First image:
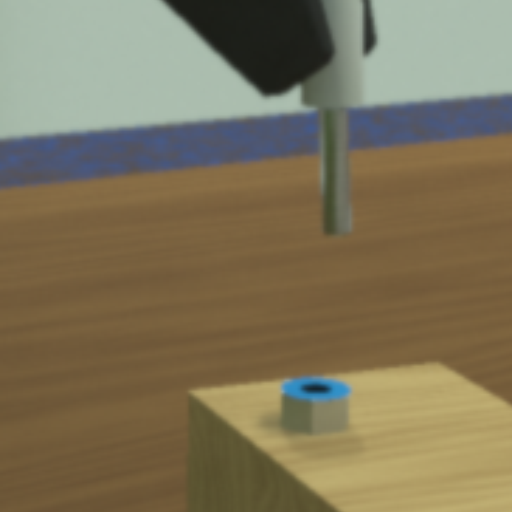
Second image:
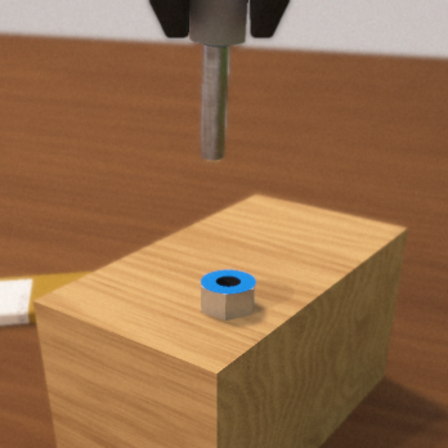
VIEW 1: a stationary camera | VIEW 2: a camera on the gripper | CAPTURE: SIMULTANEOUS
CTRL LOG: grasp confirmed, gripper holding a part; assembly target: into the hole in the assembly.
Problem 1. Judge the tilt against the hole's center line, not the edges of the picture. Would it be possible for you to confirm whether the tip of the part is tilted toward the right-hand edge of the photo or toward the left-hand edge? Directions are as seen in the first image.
It is tilted toward the right-hand edge.

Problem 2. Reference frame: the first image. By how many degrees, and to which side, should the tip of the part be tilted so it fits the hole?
4° to the left

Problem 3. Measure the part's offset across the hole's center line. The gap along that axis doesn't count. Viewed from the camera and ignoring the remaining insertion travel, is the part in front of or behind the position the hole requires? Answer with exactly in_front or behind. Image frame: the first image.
behind

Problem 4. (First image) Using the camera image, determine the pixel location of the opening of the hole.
(316, 388)

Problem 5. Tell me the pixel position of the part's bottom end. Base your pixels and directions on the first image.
(337, 235)

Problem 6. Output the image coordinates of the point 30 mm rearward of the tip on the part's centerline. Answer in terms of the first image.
(329, 10)

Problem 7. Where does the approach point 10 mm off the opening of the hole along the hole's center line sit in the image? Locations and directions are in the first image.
(318, 320)

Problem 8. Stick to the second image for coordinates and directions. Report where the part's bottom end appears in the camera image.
(212, 159)

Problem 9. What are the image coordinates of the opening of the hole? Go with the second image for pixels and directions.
(228, 281)

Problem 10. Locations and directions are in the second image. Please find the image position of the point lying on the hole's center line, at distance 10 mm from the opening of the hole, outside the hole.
(228, 228)

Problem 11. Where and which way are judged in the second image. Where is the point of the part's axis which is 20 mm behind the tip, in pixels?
(217, 25)

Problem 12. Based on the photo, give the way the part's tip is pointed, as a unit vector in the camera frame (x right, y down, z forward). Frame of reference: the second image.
[-0.04, 0.82, 0.58]

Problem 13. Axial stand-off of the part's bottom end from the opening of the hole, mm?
21.6 mm

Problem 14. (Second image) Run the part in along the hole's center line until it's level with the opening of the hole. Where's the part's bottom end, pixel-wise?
(213, 279)

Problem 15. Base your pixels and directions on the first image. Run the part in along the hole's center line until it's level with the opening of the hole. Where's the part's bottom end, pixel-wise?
(331, 385)

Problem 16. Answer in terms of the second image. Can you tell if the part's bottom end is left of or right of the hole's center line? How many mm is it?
left, 2.7 mm
